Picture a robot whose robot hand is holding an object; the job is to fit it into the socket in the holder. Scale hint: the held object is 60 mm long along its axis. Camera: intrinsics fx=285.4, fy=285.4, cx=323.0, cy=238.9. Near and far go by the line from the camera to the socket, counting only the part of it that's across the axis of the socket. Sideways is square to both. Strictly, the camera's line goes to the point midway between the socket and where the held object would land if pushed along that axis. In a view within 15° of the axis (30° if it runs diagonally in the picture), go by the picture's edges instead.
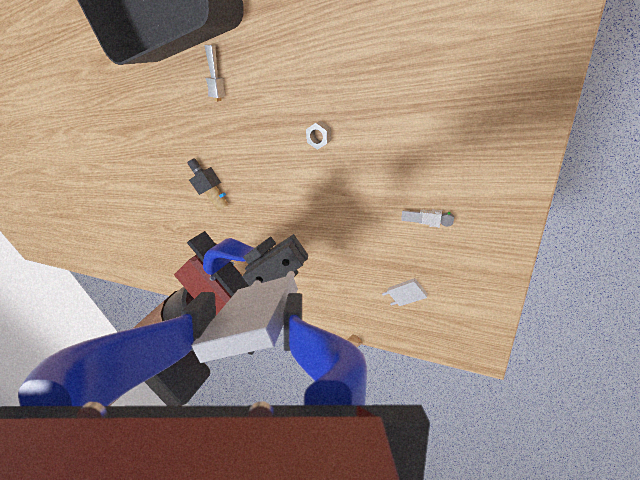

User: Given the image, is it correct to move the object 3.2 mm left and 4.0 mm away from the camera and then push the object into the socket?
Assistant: Not yet. Swing the object's rear end 3° right and 6° towards the camera, pivoting on its leading end. Turn it 15° counterclockwise, as seen from its rear end. Then make that move, and push it straight in.
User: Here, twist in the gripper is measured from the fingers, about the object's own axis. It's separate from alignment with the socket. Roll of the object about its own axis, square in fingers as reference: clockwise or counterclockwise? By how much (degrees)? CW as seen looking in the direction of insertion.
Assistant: counterclockwise, 20°
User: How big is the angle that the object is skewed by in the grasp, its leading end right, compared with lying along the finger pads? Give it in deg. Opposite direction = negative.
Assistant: 8
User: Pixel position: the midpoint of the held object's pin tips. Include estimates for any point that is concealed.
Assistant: [274, 278]
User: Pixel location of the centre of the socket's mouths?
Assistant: [272, 271]
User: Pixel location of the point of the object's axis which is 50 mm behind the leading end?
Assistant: [241, 330]
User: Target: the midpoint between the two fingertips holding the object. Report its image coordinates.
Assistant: [252, 309]
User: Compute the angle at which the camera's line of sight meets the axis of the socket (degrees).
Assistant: 22°
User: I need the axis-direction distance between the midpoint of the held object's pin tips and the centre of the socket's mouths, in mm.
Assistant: 18.8 mm
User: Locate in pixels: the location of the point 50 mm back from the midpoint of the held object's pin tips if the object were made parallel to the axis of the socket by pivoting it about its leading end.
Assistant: [253, 323]
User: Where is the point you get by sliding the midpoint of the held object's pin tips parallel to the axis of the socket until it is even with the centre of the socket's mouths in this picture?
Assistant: [279, 268]
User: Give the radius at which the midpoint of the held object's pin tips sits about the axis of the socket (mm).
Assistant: 5.1 mm
